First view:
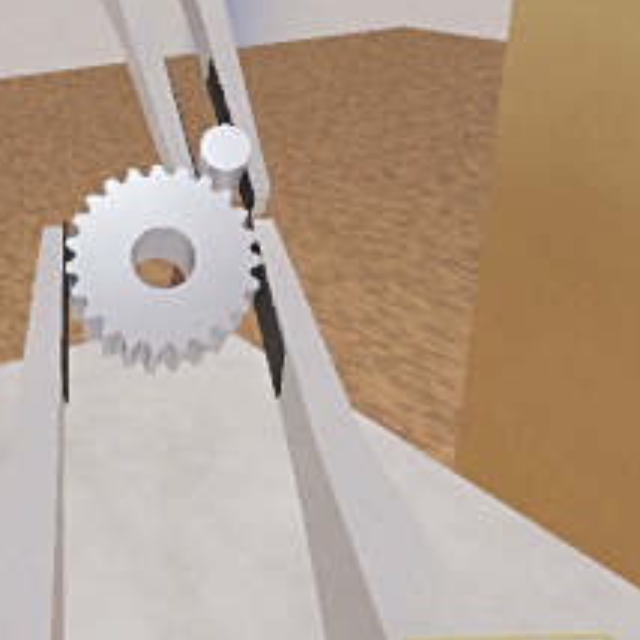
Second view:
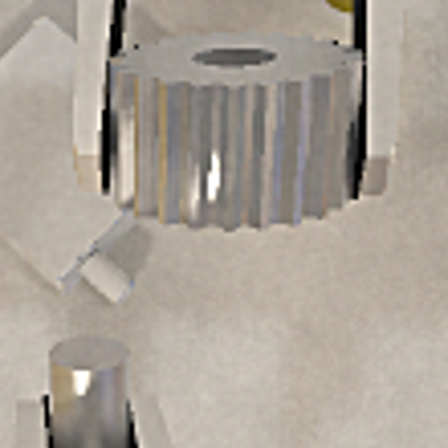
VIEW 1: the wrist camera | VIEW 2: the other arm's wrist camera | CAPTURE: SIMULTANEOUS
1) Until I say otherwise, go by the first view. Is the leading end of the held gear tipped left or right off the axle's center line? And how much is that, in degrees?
1° left
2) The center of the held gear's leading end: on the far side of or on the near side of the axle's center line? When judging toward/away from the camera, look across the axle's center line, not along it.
Near side
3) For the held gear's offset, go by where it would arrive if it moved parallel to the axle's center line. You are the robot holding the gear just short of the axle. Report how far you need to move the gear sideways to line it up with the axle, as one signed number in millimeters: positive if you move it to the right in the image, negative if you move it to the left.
+6.1 mm
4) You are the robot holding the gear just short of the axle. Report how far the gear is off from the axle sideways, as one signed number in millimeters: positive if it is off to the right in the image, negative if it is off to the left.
-6.1 mm
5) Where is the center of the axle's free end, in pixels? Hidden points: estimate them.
[225, 147]
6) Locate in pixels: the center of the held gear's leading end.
[156, 286]
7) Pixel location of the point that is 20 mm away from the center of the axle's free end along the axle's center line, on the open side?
[240, 93]
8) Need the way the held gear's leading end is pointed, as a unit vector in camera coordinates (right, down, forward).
[0.02, 0.27, 0.96]
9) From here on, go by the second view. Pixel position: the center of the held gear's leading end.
[229, 191]
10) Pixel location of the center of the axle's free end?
[89, 352]
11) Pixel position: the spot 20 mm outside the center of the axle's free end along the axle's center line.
[87, 171]
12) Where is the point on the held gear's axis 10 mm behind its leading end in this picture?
[232, 107]
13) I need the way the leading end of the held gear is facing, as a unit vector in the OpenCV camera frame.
[0.06, 0.88, 0.46]
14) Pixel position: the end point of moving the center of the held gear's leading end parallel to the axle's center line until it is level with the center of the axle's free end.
[226, 258]
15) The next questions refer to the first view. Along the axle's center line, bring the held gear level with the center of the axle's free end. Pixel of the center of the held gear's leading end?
[154, 300]
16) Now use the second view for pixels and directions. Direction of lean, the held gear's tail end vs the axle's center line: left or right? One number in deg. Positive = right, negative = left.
0
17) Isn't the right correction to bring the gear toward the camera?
Yes
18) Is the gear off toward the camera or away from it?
away
